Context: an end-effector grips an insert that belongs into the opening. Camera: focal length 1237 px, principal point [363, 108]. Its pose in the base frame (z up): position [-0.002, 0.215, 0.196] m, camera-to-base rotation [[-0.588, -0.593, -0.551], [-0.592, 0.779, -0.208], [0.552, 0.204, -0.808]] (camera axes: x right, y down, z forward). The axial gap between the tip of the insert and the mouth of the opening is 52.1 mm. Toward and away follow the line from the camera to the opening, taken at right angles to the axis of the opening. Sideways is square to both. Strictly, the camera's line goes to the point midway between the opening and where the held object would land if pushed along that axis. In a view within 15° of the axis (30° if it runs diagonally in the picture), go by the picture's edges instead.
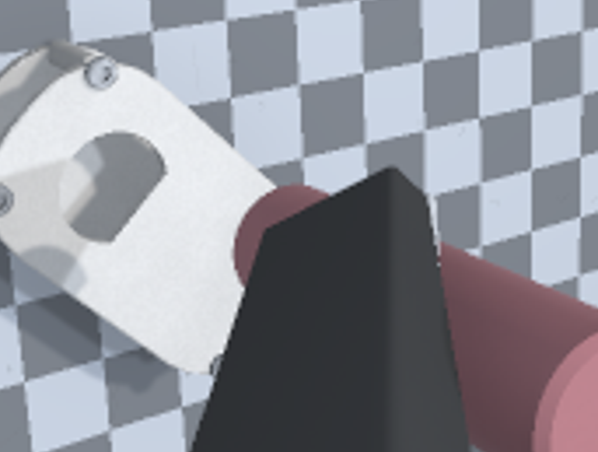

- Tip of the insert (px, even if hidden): [288, 245]
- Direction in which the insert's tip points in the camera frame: [-0.47, -0.13, 0.87]
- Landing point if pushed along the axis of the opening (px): [137, 156]
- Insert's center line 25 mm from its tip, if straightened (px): [391, 304]
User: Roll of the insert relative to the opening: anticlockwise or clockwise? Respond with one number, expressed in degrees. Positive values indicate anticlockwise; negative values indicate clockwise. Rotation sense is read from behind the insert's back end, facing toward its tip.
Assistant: 0
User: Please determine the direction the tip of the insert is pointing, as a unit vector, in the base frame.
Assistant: [-0.13, 0.00, -0.99]
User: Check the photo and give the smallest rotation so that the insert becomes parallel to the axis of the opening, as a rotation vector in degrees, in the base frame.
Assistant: [0, -8, 0]
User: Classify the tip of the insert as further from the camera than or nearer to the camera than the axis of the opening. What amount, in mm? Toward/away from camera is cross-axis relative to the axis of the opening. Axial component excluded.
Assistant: 0 mm
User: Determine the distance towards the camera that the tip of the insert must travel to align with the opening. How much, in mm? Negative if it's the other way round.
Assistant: 0
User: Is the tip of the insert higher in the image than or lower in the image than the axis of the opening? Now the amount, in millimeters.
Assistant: 7 mm higher
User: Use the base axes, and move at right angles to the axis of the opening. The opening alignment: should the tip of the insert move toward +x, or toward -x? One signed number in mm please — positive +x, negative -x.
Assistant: 0
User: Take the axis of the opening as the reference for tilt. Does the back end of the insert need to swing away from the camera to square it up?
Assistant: Yes
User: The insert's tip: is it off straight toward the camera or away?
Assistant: Away, by 8°.
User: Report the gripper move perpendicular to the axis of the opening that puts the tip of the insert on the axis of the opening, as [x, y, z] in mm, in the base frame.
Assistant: [-0.4, 6.6, 0.0]
